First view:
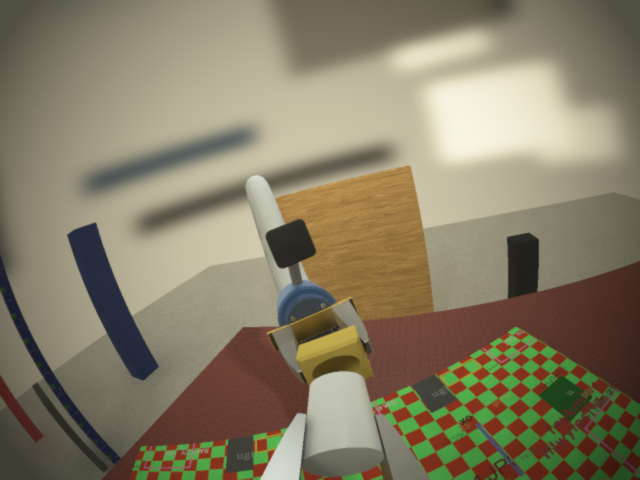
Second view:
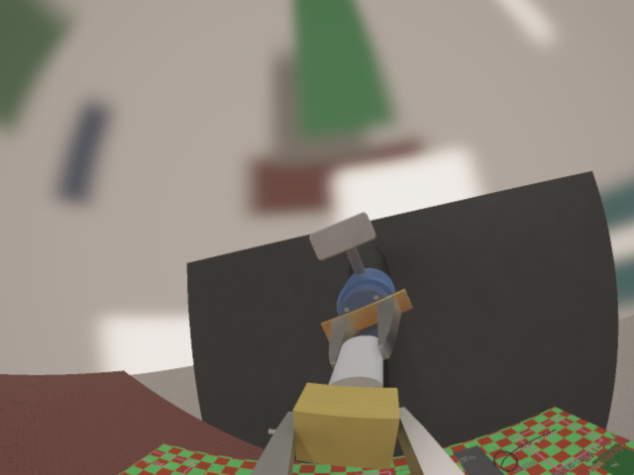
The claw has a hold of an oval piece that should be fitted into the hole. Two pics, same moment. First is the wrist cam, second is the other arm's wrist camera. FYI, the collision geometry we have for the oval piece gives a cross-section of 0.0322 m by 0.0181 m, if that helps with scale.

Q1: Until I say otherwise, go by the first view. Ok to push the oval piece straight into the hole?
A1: Not yet. Twist the oval piece 12 deg anticlockwise, as seen from its tail end. Then slide it straight in.
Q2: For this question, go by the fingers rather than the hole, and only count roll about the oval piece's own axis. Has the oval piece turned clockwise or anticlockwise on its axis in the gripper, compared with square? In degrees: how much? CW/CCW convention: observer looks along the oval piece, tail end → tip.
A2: Anticlockwise, 13 deg
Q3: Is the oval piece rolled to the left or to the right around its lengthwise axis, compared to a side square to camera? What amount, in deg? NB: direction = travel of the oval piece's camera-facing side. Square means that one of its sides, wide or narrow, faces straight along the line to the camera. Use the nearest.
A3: Left, 5 deg
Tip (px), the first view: [337, 384]
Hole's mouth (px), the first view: [336, 369]
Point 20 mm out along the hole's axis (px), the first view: [337, 385]
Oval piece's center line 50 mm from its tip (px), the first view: [341, 442]
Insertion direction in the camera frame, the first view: [0.02, -0.02, 1.00]
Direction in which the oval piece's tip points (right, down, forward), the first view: [0.02, -0.02, 1.00]
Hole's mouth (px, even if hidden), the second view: [350, 409]
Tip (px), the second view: [354, 390]
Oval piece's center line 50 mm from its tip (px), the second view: [360, 353]
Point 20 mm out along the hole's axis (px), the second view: [354, 389]
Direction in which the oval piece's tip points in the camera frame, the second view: [-0.22, 0.02, -0.98]
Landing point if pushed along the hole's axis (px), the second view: [350, 409]
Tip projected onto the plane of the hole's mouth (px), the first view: [335, 369]
